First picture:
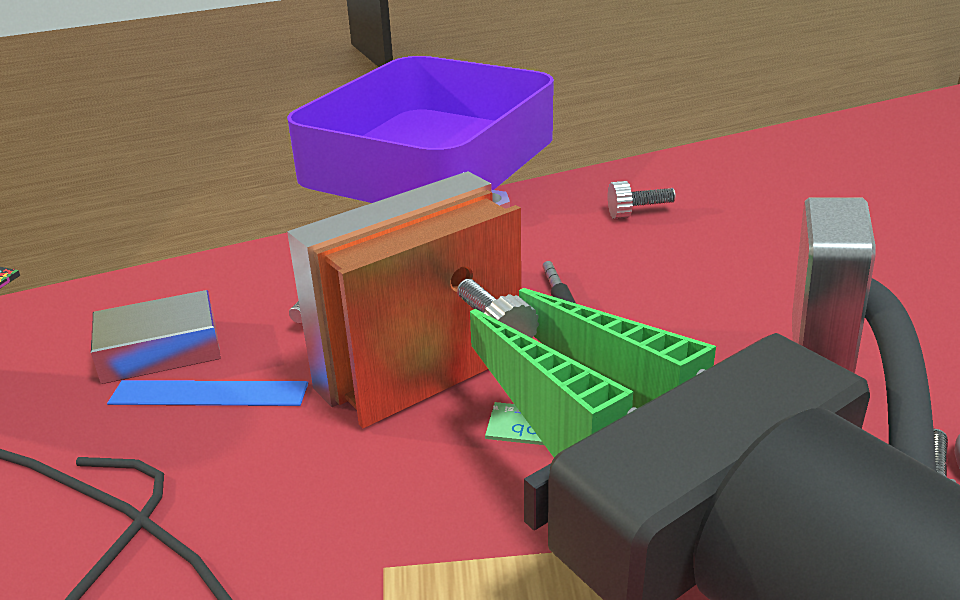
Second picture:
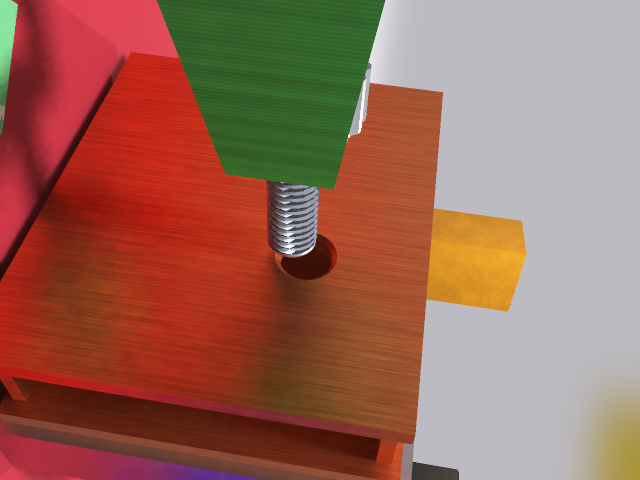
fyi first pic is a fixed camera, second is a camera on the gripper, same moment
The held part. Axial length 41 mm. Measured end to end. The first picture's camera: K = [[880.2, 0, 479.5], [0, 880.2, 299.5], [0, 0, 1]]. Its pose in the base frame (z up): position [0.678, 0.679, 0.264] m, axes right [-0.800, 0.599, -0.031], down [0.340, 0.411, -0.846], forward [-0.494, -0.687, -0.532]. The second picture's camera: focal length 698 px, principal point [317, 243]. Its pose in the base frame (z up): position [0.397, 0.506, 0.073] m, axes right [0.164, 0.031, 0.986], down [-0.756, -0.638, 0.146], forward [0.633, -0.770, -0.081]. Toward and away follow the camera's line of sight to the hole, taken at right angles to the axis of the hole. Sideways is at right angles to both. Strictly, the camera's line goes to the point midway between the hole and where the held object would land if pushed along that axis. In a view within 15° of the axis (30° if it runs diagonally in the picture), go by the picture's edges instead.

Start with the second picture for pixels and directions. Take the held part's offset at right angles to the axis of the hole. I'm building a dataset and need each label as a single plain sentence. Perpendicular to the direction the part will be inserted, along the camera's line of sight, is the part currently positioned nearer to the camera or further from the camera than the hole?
It is positioned further from the camera.
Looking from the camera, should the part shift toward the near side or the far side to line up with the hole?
Near side
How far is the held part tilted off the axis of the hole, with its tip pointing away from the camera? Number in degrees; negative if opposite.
-5
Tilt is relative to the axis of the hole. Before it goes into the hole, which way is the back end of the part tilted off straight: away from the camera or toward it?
The back end is tilted 5° away from the camera.
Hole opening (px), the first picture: [461, 279]
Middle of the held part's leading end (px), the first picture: [465, 288]
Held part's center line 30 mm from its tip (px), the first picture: [501, 318]
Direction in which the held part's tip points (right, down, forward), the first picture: [-0.52, -0.44, 0.73]
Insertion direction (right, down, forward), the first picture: [-0.60, -0.41, 0.69]
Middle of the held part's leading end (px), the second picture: [291, 241]
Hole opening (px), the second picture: [306, 255]
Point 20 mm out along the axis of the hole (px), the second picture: [308, 186]
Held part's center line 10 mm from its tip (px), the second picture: [292, 203]
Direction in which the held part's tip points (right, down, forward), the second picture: [-0.04, 0.71, 0.71]
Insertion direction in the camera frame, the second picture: [-0.03, 0.64, 0.77]
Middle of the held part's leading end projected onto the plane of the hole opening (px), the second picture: [291, 251]
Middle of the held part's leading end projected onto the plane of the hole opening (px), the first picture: [461, 285]
